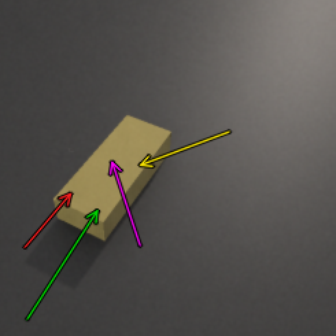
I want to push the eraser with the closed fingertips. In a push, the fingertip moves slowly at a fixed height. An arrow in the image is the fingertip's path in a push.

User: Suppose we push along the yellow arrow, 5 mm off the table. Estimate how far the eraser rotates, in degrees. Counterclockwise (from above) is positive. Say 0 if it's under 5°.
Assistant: 24
